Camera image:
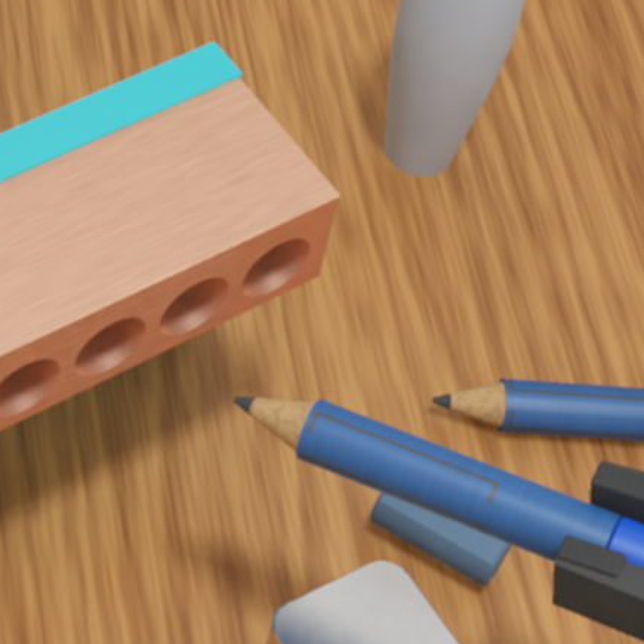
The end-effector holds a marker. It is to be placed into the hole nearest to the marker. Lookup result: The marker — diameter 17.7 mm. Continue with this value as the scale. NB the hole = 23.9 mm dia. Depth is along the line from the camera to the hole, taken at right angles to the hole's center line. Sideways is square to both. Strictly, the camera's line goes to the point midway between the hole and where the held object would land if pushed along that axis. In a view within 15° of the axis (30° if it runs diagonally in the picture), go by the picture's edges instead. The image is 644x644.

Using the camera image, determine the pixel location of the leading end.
(234, 399)

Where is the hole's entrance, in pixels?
(194, 306)

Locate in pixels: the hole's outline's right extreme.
(227, 281)

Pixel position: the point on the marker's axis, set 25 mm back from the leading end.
(317, 432)

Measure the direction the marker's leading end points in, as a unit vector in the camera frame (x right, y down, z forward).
[-0.87, -0.33, 0.38]

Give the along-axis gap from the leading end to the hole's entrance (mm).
33.4 mm

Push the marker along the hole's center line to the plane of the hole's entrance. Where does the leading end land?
(168, 313)

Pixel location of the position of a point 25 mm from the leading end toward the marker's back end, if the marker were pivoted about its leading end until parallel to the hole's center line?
(286, 466)

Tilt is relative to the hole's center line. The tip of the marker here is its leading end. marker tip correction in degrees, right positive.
30

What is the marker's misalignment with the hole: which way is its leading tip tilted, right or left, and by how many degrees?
Left, 30 degrees

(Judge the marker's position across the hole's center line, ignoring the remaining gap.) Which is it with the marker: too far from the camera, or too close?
Too close to the camera, 6.5 mm.

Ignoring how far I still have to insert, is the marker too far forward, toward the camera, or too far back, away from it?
It's too far forward.

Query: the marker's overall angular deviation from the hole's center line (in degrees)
31 deg
